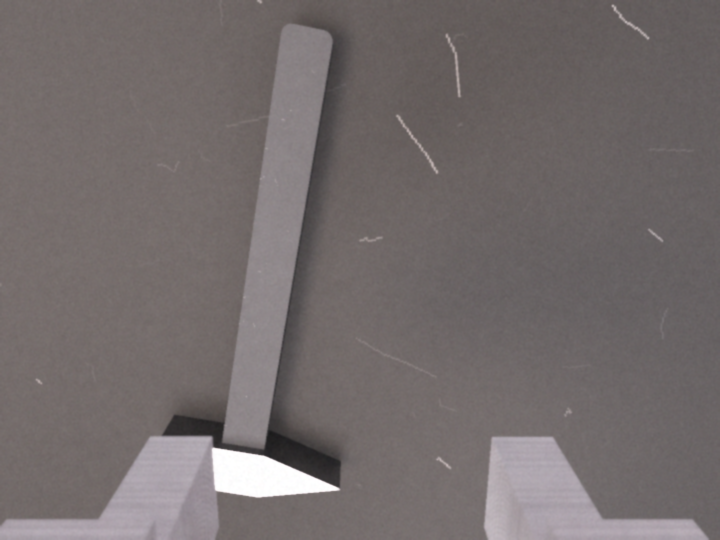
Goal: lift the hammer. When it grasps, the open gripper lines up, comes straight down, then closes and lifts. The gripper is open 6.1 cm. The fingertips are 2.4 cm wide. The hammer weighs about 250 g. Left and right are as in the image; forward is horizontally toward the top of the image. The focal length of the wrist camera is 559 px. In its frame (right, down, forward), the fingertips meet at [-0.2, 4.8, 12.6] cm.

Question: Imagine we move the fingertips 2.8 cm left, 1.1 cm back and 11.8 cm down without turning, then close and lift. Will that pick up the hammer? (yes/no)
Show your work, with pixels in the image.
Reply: Open fingertips: [217, 328] and [358, 328]
Their height above the table: 0.9 cm
Way in: clear.
The fingers overlap it by 0.6 cm from their tips.
Width at the pads: 2.6 cm
Once gripped, the pads press on it head-on.
Weight: about 250 g
Center of mass: [240, 434], 5.3 cm horizontally from the middle of where it's gripped
The pads can hold that.
Answer: yes
